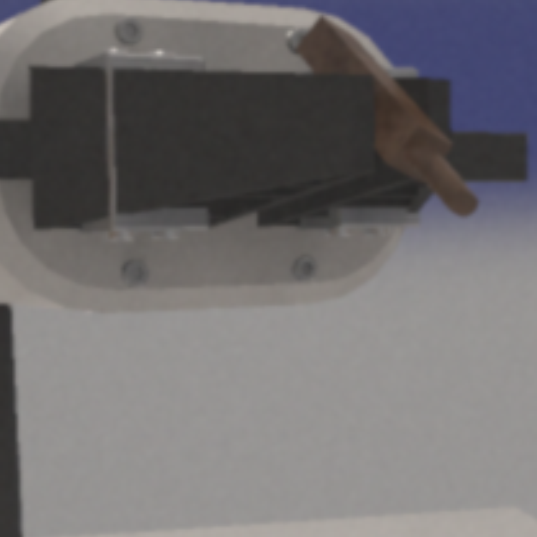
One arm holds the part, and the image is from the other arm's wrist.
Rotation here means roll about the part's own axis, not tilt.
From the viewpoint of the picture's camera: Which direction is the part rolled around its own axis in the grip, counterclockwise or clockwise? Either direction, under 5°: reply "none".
clockwise
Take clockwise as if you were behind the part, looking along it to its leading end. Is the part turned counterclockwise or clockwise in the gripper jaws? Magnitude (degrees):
counterclockwise, 25°
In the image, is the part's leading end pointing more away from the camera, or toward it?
toward
